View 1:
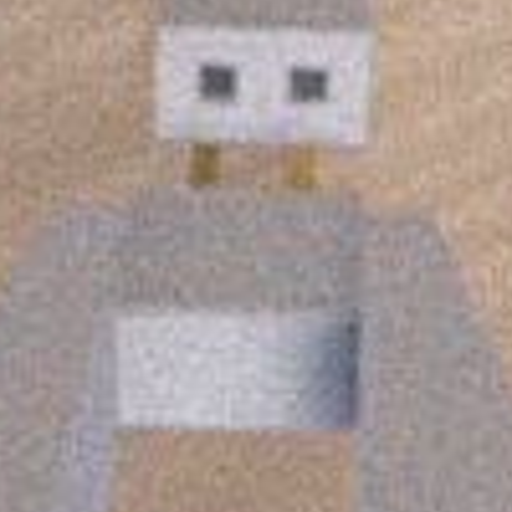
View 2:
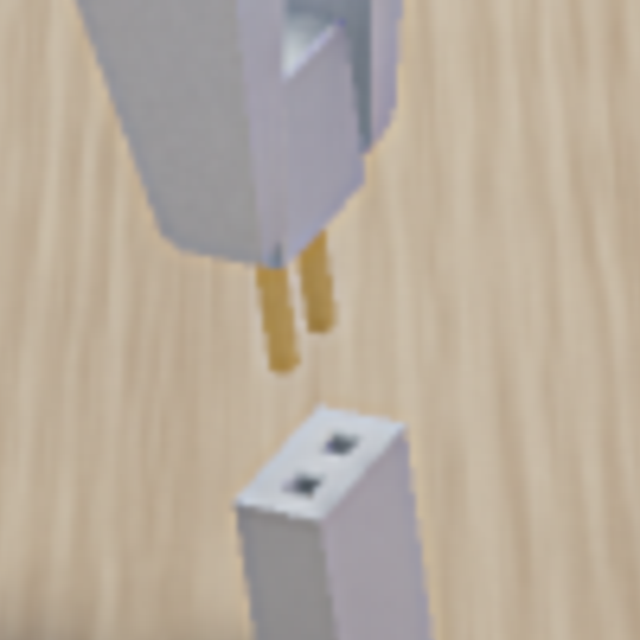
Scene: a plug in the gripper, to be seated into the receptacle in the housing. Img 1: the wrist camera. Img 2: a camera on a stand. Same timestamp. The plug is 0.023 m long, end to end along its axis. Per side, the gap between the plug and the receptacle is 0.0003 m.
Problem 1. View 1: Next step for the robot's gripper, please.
It's lined up and straight, so slide it straight in.
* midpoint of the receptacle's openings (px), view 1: (262, 85)
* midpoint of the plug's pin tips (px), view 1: (255, 156)
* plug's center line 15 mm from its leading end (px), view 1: (242, 289)
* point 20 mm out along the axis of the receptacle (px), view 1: (247, 248)
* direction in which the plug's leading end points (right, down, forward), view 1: [-0.03, -0.38, 0.92]
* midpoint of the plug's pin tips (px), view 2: (303, 347)
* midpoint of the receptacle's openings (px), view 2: (320, 462)
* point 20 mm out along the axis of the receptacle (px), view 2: (285, 212)
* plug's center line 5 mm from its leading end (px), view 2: (294, 284)
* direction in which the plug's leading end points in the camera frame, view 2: [0.08, 0.90, 0.44]
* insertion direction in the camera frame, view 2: [0.08, 0.90, 0.44]
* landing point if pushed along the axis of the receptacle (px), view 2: (319, 462)
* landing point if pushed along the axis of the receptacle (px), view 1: (261, 85)

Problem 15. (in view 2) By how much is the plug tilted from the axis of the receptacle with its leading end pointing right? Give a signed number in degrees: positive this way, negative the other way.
0
